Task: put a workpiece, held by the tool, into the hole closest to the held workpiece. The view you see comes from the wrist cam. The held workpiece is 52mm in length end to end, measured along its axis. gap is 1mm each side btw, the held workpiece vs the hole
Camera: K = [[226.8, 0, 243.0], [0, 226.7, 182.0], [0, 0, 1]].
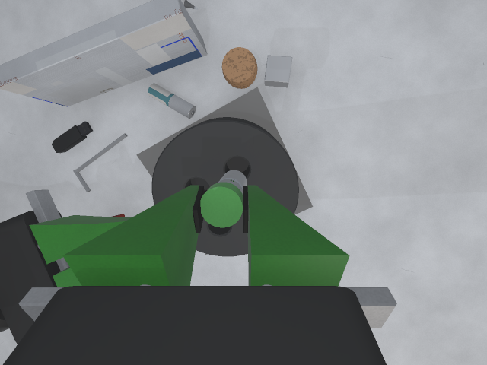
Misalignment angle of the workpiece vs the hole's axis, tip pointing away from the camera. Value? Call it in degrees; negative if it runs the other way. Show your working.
Tip at [234, 181]
50 mm back along its center line: [221, 206]
If it were straight, that would be at [230, 215]
The difference has a component of 7.6 px towards the camera
At about 1.82 px/mm, that's 7.6 / 1.82 = 4.2 mm
Its tail end leans asin(4.2 / 50) = 5° that way, so its tip points away from the camera
Answer: 5
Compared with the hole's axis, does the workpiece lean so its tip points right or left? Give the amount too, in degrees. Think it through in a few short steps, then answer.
Tip at [234, 181]
50 mm back along its center line: [221, 206]
If it were straight, that would be at [230, 215]
The difference has a component of 9.8 px left
At about 2.03 px/mm, that's 9.8 / 2.03 = 4.8 mm
Its tail end leans asin(4.8 / 50) = 6° that way, so its tip points right
Answer: 6° right
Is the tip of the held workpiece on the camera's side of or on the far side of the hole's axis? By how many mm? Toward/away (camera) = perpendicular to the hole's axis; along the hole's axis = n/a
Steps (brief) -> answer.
Tip at [234, 181], hole at [237, 169]
Gap along the axis ≈ 19.1 mm
Pushed straight in, it lands at [235, 173]
Its miss has a component of 4.5 px away from the camera
Scale that way ≈ 1.22 px/mm
Offset = 4.5 / 1.22 = 3.7 mm
Answer: 3.7 mm to the far side
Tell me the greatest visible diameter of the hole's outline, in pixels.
25
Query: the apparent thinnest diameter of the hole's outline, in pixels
24
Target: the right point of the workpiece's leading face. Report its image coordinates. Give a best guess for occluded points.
[245, 183]
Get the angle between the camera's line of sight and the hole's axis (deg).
16
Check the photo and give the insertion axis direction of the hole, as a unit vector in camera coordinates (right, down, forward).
[0.00, -0.33, 0.94]
